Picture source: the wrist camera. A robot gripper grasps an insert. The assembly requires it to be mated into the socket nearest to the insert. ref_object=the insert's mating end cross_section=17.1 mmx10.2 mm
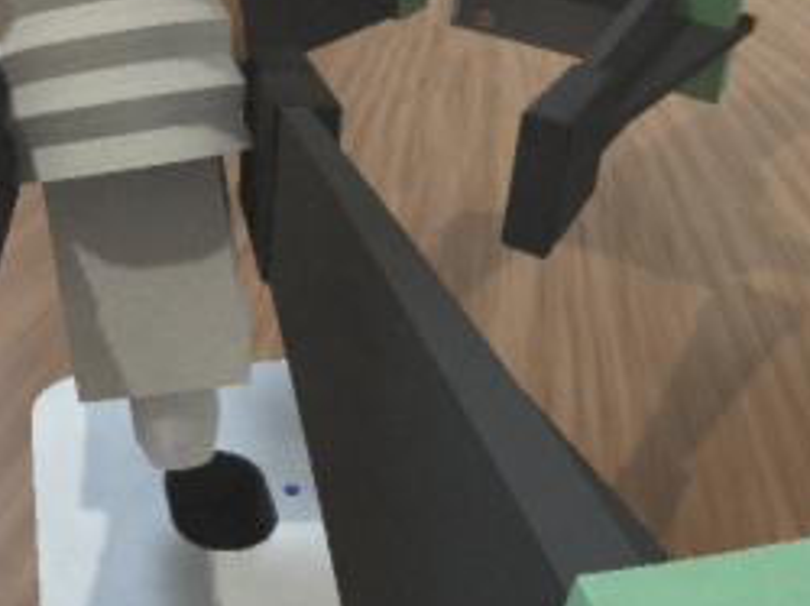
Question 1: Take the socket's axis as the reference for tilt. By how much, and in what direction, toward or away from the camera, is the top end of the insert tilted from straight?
18° away from the camera
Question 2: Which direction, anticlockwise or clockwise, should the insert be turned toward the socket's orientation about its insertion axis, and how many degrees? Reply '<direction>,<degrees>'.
anticlockwise,12
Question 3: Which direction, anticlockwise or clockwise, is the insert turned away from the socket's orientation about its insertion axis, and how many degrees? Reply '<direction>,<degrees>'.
clockwise,12
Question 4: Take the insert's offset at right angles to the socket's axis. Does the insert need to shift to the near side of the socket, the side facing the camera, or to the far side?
far
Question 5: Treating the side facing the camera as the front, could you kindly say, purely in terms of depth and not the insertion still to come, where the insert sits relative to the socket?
In front of it
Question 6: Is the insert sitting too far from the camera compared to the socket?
No
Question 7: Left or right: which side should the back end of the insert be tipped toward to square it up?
Right
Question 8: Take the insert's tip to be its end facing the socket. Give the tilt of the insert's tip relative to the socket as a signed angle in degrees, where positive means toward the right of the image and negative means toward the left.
+11°
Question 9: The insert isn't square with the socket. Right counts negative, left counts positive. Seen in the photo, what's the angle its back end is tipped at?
11°
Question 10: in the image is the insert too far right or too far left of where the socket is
too far left
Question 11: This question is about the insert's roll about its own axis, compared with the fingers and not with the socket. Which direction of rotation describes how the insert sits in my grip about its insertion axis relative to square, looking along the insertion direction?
Clockwise
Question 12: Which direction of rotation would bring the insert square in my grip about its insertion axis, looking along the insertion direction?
Counterclockwise
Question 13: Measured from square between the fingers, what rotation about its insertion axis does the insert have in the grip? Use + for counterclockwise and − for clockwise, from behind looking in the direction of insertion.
-7°
